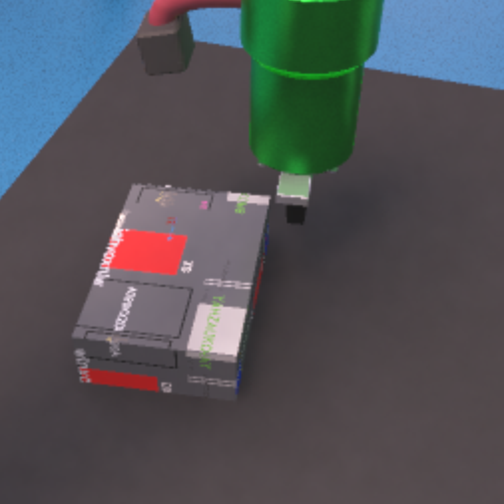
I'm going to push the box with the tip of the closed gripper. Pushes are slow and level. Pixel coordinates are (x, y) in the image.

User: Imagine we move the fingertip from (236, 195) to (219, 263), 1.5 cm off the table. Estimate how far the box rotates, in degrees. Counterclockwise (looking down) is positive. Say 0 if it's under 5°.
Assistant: -7
